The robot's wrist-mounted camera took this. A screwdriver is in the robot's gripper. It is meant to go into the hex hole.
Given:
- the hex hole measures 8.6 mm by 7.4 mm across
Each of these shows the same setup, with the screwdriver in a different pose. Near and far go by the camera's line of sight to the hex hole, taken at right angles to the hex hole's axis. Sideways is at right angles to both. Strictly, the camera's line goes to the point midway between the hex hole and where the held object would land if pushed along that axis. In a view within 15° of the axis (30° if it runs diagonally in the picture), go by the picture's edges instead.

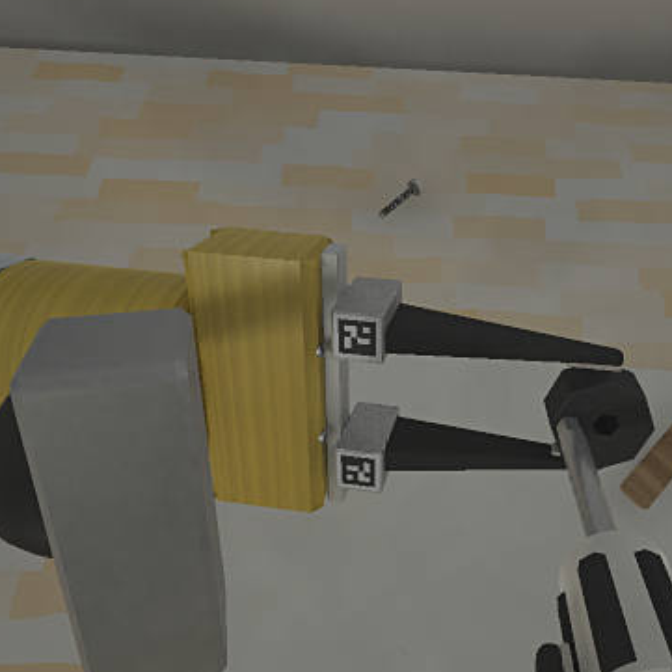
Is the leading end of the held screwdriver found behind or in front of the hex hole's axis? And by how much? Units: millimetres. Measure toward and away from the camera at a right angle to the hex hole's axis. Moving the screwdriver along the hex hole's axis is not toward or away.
5.0 mm in front
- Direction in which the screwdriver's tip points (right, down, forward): [0.05, -0.29, 0.95]
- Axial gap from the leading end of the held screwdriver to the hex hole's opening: 0.6 mm

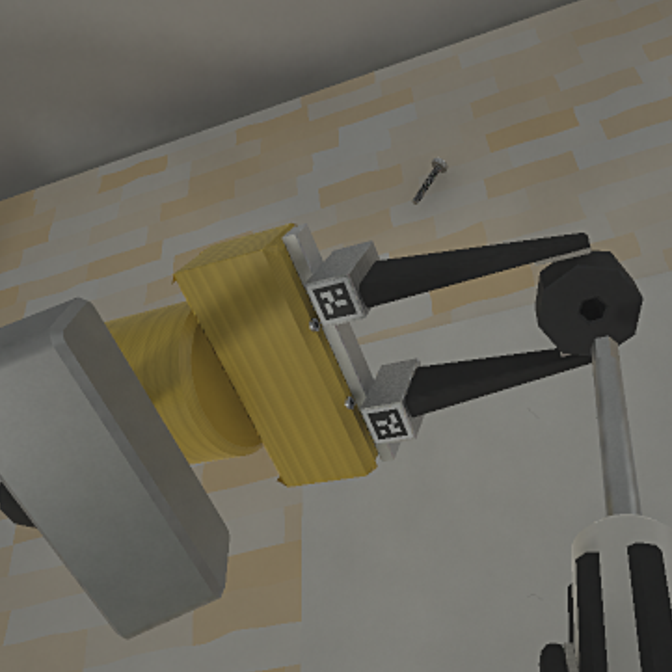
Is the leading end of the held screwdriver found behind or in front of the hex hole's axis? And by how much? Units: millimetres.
4.3 mm behind
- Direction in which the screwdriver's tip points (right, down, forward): [0.13, -0.58, 0.81]
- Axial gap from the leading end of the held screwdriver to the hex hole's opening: 15.6 mm

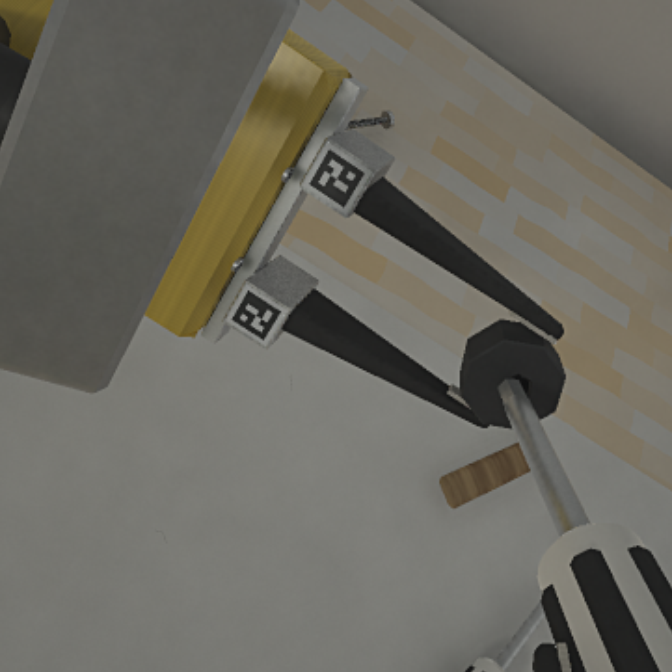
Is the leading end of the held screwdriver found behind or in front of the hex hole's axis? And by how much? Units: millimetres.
2.7 mm in front
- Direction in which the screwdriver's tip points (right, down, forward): [-0.15, -0.43, 0.89]
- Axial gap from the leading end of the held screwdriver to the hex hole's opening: 3.4 mm

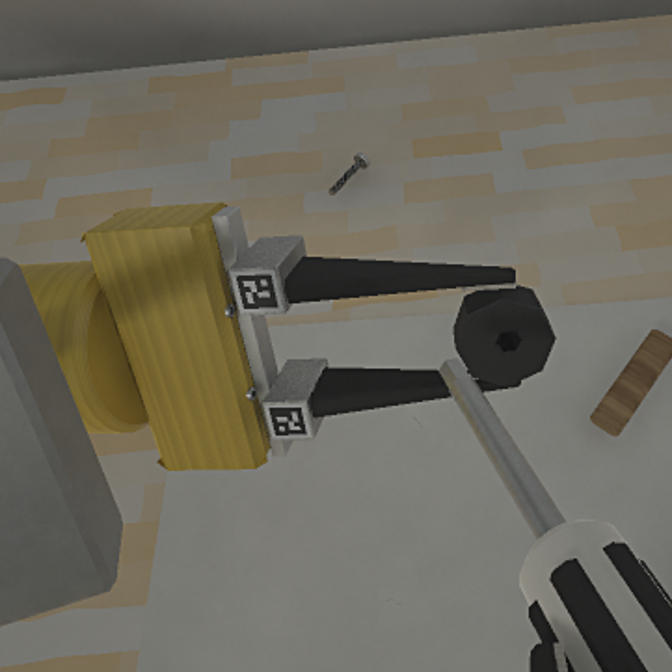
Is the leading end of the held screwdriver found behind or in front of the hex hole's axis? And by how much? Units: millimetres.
8.8 mm in front
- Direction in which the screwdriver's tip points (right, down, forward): [-0.34, -0.51, 0.79]
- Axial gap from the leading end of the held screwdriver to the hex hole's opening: 24.1 mm

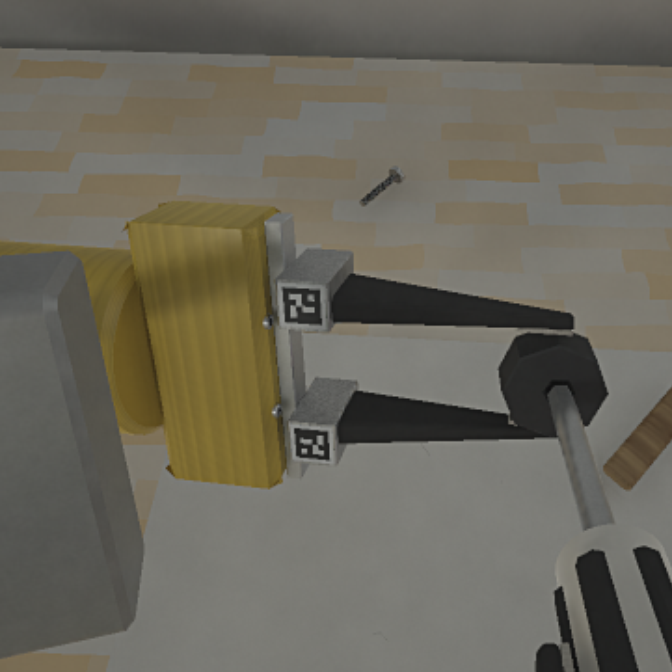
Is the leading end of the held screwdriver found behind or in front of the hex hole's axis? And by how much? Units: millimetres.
0.0 mm
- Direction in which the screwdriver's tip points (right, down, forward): [0.01, -0.41, 0.91]
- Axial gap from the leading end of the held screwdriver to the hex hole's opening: 1.1 mm

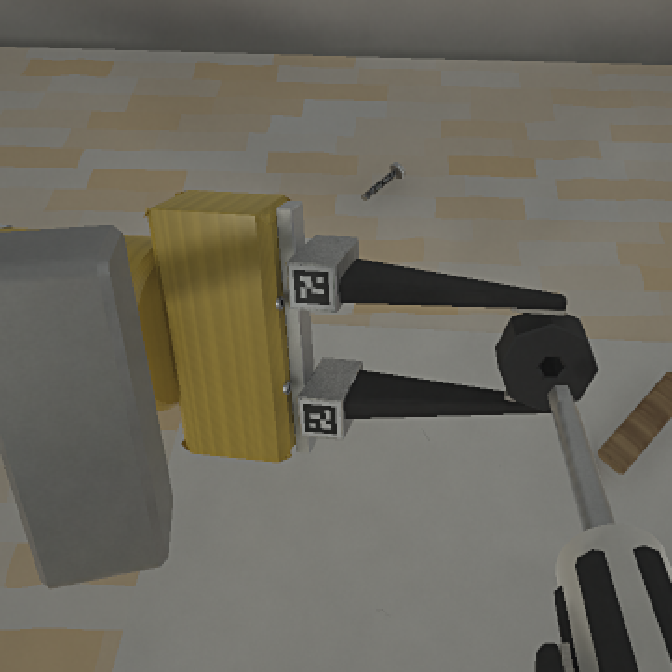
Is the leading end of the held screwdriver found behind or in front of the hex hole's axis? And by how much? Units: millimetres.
0.0 mm
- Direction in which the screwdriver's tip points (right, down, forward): [0.01, -0.41, 0.91]
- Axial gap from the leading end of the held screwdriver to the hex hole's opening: 16.7 mm

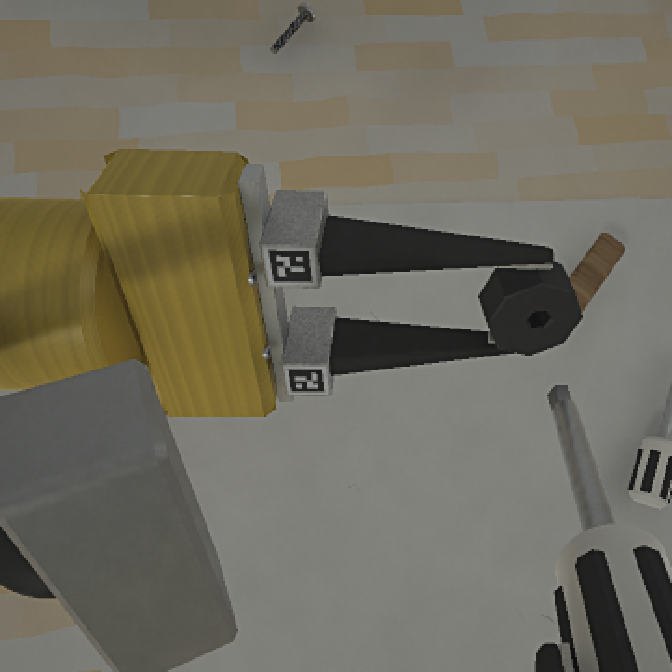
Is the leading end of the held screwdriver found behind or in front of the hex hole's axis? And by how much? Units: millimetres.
4.3 mm behind
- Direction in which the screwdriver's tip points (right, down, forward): [0.01, -0.41, 0.91]
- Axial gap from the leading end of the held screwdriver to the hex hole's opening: 29.0 mm

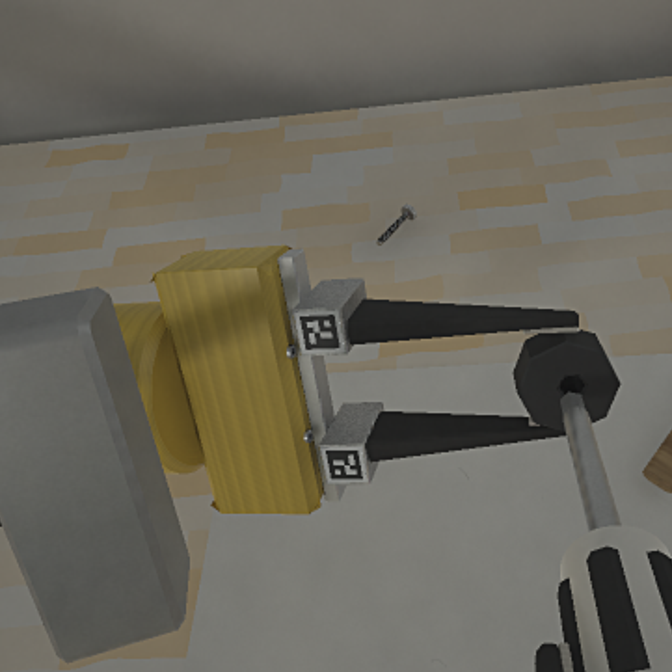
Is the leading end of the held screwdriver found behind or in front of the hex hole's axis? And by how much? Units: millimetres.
0.1 mm behind
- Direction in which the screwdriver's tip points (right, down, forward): [0.05, -0.38, 0.92]
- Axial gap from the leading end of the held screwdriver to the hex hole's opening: 8.5 mm
